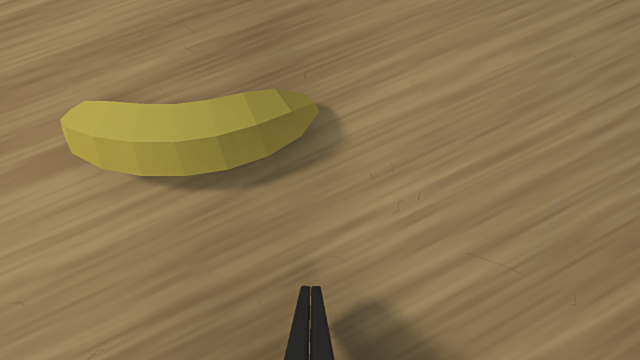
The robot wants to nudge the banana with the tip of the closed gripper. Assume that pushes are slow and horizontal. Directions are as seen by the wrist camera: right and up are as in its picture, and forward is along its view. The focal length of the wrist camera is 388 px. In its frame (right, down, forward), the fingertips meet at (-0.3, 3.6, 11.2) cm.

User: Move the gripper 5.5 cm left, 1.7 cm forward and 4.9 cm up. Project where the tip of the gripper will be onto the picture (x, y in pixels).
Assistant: (146, 139)

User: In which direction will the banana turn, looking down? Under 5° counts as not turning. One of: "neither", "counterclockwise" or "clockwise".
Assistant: clockwise

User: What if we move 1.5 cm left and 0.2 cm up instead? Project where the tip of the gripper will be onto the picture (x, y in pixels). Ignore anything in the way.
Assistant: (260, 294)

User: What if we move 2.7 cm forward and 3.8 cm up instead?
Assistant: (312, 174)

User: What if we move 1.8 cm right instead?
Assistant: (373, 303)

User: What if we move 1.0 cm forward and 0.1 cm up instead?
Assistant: (311, 289)

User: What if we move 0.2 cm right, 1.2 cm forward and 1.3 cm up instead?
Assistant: (316, 252)
